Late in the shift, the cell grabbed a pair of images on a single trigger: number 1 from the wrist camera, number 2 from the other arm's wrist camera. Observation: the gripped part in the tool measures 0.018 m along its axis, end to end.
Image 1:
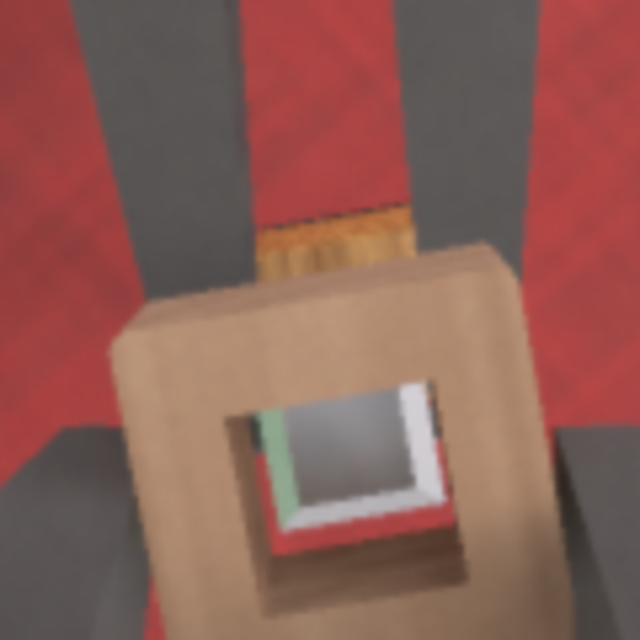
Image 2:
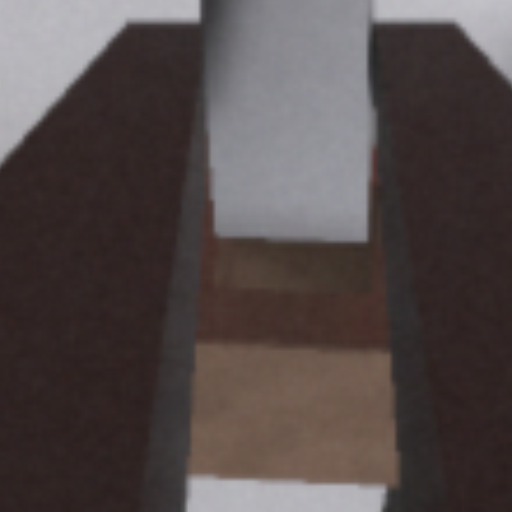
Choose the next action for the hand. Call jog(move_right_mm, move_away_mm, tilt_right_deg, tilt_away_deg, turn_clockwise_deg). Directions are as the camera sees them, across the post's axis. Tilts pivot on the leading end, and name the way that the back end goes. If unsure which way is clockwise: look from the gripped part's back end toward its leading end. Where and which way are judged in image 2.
jog(0.0, 0.0, 0, 0, 0)
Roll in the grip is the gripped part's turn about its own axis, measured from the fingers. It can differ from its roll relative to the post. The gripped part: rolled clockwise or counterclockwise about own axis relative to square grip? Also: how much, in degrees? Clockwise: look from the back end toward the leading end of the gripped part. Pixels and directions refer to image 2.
10° counterclockwise
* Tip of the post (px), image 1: (347, 440)
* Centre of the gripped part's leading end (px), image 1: (347, 450)
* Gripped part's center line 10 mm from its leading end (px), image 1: (347, 477)
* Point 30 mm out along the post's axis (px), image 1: (346, 530)
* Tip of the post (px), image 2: (297, 203)
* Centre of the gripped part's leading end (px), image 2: (298, 234)
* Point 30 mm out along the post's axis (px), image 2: (304, 432)
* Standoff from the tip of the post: 3.7 mm
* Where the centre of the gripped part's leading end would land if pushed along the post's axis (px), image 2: (297, 202)
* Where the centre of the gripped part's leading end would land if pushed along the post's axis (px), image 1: (348, 441)
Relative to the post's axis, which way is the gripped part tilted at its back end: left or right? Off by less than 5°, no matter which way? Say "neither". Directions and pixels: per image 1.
neither
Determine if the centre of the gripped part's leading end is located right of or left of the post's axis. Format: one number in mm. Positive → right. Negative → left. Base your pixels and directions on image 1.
0.0
